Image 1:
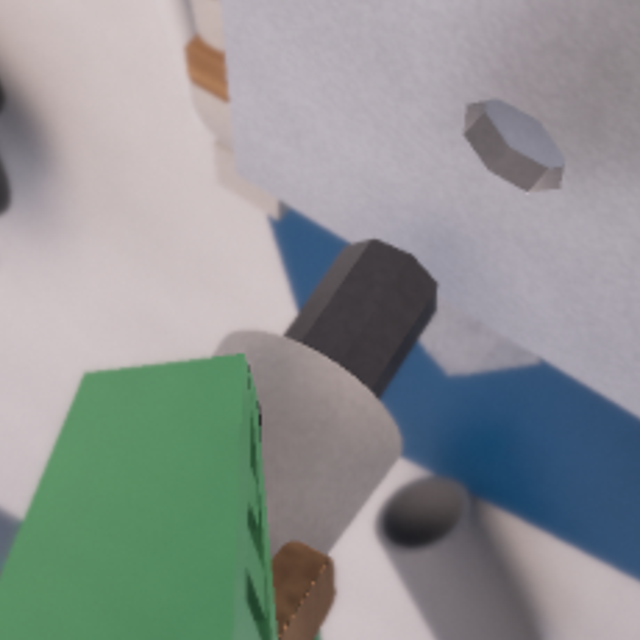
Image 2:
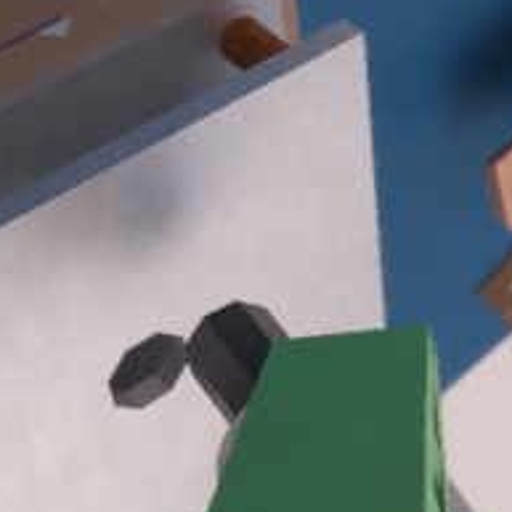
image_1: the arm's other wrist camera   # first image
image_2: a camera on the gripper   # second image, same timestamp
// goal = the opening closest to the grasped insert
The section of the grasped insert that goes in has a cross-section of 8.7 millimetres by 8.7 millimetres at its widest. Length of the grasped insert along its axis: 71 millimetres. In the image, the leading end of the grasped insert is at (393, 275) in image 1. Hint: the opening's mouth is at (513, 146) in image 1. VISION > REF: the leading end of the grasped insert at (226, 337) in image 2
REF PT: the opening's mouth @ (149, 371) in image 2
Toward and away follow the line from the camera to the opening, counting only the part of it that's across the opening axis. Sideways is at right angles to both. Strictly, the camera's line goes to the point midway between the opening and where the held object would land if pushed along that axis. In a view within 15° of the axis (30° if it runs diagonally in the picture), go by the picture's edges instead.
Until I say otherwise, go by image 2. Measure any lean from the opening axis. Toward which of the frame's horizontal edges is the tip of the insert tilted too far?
Toward the top edge

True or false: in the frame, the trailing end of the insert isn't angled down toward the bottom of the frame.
False

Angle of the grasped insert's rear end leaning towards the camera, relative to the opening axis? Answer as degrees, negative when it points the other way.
+2

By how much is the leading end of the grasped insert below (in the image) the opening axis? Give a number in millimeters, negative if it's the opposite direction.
-7.6

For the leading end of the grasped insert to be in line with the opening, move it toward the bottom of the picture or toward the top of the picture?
Down

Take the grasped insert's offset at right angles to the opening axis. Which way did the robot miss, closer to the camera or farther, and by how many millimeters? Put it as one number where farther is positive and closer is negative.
-7.9 mm

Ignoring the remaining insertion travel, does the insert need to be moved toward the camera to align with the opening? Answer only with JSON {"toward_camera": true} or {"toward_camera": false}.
{"toward_camera": false}

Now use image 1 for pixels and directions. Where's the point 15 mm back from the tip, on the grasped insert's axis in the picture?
(301, 411)

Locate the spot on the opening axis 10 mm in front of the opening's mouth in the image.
(440, 230)

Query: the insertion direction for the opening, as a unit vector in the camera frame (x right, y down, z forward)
[0.63, -0.69, 0.35]

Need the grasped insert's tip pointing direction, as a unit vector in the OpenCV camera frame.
[0.53, -0.74, 0.40]

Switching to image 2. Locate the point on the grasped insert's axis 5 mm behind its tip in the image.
(251, 370)

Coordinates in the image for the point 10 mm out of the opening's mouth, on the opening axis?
(205, 428)

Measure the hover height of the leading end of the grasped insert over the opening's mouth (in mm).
9.8

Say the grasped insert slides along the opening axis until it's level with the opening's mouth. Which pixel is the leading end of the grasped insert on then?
(168, 281)

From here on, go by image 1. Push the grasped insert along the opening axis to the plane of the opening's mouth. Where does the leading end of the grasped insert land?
(460, 197)
